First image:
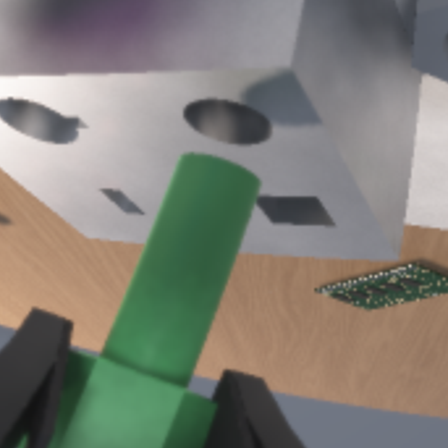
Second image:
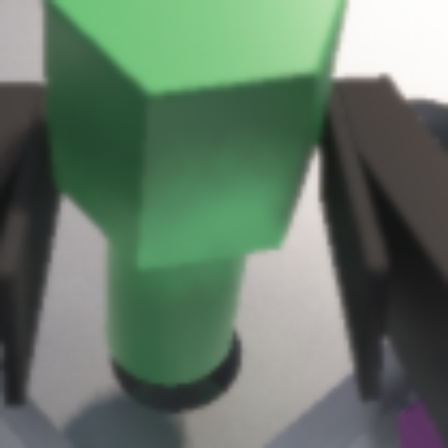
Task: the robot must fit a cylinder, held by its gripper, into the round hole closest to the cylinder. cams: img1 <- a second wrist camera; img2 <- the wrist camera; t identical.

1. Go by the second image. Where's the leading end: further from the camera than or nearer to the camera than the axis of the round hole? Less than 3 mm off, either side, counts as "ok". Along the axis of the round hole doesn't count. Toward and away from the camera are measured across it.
ok

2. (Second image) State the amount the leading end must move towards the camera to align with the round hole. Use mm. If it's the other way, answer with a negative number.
-0.4

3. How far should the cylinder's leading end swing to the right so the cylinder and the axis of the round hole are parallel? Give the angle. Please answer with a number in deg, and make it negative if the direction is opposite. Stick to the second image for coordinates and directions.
3.9

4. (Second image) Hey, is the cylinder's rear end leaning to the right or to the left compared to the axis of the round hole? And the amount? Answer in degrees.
right, 3.9 degrees

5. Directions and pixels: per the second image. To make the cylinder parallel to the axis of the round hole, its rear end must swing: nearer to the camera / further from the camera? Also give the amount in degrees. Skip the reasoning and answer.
nearer, 6.1 degrees
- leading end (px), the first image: (219, 172)
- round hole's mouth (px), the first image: (227, 122)
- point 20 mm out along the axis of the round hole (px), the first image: (203, 214)
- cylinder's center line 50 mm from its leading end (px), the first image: (124, 418)
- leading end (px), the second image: (168, 330)
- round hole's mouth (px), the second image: (176, 353)
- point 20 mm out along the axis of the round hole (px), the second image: (173, 303)
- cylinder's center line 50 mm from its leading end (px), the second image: (190, 119)
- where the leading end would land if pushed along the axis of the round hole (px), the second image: (169, 356)
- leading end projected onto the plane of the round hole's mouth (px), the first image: (232, 123)
